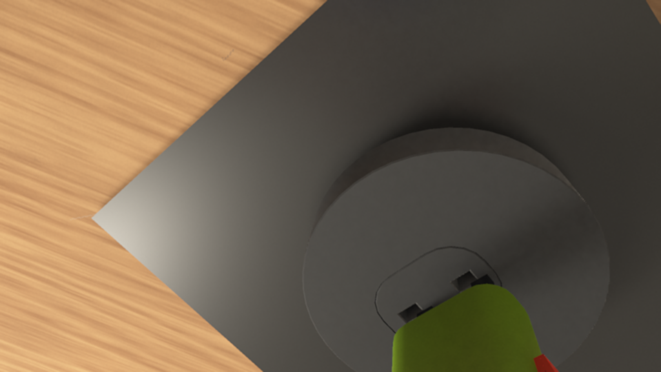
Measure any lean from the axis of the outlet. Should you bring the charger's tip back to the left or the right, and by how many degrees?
The left, 2°
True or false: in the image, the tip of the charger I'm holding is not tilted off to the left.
True
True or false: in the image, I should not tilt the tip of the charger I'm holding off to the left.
False
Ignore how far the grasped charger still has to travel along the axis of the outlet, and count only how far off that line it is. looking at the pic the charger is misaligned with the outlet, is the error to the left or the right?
to the right
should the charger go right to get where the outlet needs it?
no
